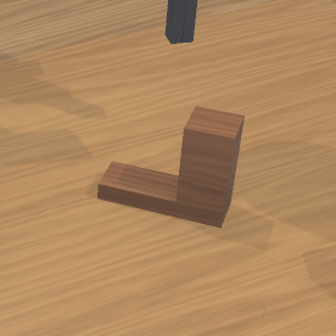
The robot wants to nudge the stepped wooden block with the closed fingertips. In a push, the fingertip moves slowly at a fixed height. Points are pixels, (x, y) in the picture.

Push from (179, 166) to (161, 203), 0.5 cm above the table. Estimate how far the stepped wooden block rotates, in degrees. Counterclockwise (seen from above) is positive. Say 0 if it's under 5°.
33

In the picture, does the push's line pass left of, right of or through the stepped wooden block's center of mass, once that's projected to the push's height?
Left of it

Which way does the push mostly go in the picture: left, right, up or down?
down
